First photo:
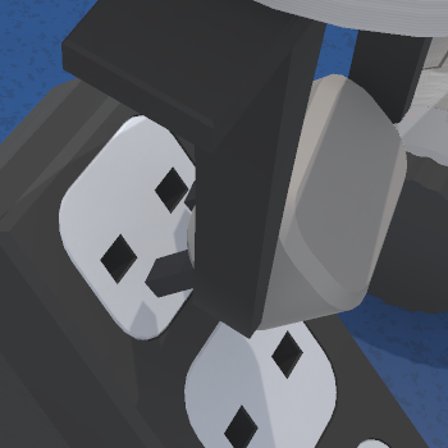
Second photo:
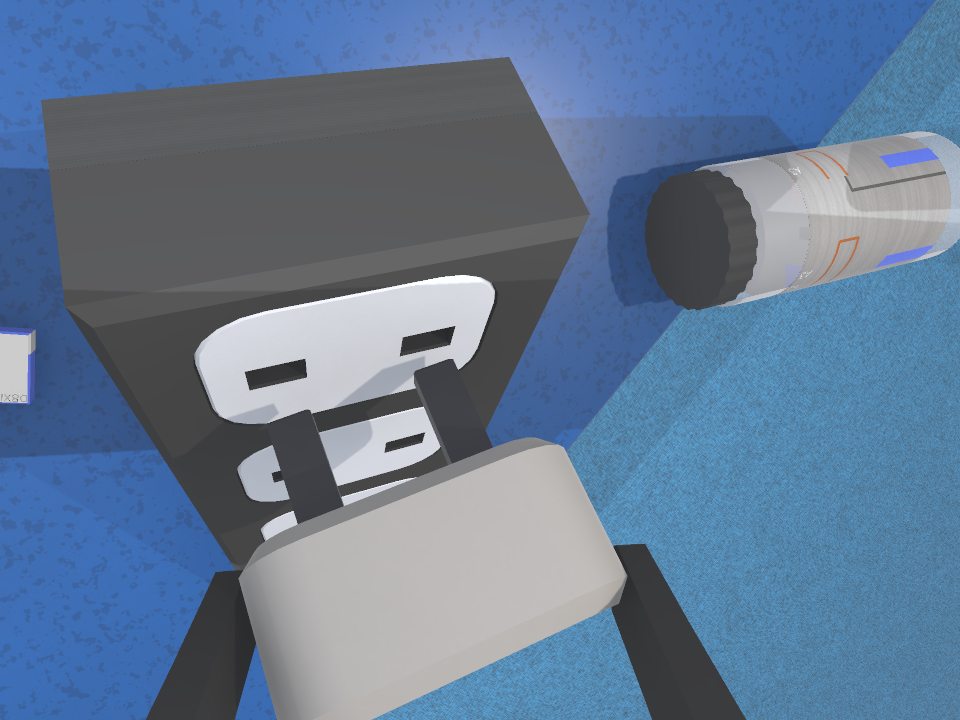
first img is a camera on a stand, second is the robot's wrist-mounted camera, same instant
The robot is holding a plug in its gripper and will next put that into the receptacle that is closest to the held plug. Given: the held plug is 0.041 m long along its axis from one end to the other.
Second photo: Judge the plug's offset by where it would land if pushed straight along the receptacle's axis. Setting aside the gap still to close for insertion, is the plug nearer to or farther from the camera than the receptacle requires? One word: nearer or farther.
farther
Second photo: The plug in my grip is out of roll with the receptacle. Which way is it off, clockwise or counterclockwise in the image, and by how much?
Counterclockwise, by 7°.
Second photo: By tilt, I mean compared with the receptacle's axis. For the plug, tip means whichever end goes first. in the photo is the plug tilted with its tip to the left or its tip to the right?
left
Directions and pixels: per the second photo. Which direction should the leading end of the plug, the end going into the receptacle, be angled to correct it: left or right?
right
